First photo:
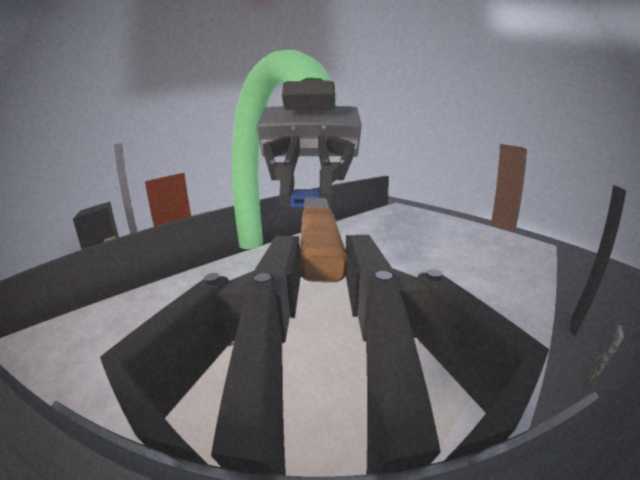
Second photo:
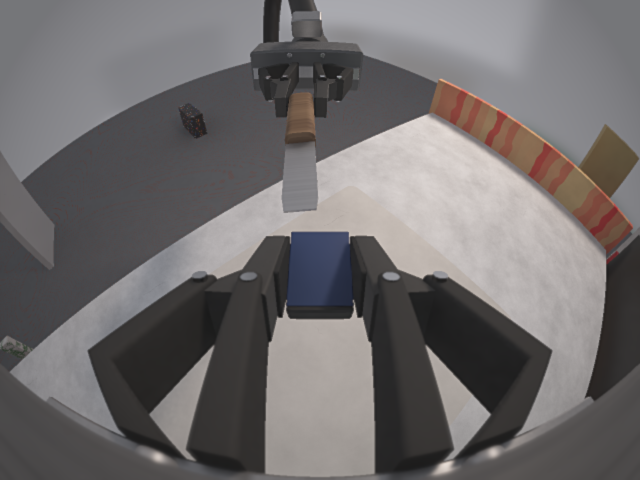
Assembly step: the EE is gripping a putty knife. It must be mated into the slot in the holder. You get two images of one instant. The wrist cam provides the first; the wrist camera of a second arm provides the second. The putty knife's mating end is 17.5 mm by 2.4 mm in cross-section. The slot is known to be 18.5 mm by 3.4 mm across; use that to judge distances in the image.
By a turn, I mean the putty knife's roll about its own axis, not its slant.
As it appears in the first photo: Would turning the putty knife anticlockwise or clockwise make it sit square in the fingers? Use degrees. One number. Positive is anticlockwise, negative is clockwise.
5
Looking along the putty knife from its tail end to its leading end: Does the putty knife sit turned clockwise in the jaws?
yes
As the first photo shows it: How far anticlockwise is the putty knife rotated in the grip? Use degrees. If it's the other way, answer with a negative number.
-5
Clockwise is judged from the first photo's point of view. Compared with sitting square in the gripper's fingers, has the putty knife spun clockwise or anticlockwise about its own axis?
clockwise
